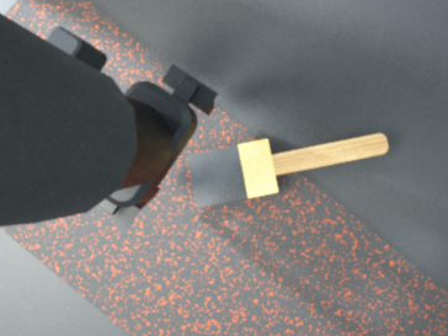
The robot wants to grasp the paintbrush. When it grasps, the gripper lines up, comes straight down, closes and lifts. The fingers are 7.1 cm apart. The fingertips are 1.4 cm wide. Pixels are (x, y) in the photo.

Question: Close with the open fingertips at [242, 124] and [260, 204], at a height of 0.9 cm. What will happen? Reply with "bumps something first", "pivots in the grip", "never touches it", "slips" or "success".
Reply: success
